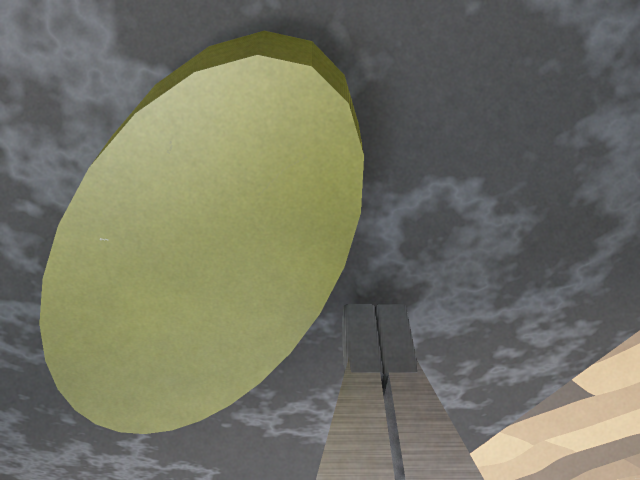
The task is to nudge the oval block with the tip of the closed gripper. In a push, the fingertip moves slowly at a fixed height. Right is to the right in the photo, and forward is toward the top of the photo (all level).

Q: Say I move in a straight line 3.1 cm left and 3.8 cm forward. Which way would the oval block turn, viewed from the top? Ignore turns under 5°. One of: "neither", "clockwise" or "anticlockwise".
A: anticlockwise

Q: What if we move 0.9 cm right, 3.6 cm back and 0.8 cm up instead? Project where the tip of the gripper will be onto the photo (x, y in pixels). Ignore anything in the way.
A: (393, 403)

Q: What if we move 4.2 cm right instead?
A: (516, 316)

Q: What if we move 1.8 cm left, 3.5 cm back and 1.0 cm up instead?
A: (312, 410)

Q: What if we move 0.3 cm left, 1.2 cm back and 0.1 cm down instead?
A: (358, 339)

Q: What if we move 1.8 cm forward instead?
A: (378, 273)

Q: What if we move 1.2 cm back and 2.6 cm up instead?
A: (379, 425)
